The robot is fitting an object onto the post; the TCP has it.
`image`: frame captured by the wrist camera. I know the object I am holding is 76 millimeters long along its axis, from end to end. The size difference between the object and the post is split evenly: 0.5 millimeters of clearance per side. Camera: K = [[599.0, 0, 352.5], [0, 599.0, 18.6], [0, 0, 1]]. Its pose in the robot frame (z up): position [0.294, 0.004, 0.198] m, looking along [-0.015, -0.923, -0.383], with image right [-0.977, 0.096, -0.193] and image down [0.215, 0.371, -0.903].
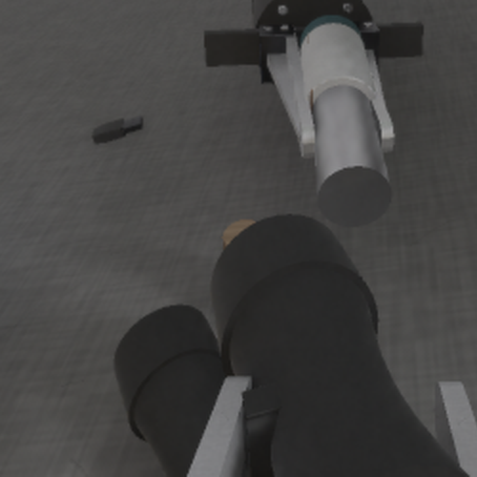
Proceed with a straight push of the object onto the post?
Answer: Not yet. Swing the object's tail end 14 degrees to the left and 14 degrees further from the camera, pivoting on its leading end. Shift the object 22.2 mm to the right and 3.8 mm further from the camera. Then slide it straight on.
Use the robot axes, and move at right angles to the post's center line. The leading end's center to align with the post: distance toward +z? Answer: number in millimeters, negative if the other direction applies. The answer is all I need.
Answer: -7.3
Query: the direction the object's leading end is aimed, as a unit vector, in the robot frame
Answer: [0.27, -0.94, -0.20]
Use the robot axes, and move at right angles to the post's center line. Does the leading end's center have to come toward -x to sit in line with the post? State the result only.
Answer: Yes
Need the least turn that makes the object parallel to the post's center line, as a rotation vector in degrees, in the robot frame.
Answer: [-12, 0, -16]
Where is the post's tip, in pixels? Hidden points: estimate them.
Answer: (354,197)
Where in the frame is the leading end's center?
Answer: (280,279)
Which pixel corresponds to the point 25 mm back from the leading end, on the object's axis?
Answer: (304,340)
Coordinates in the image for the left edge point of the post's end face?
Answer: (317,200)
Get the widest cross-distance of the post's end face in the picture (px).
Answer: 75
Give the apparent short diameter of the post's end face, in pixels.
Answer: 60
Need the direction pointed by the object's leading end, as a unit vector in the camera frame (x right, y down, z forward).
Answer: [-0.32, -0.11, 0.94]
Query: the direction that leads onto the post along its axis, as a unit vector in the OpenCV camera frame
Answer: [-0.10, -0.38, 0.92]
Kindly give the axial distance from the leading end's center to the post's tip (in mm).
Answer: 33.6
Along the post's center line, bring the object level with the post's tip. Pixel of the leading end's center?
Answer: (282,194)
